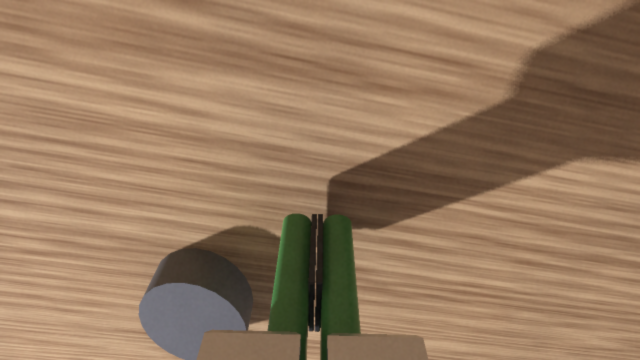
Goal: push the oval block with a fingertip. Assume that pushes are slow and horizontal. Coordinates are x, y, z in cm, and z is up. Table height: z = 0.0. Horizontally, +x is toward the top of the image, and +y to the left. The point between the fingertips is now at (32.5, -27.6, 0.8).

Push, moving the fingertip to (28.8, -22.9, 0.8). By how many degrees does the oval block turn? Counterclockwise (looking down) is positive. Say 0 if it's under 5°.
19

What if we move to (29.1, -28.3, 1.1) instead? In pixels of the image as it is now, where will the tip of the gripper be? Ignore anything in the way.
(336, 309)
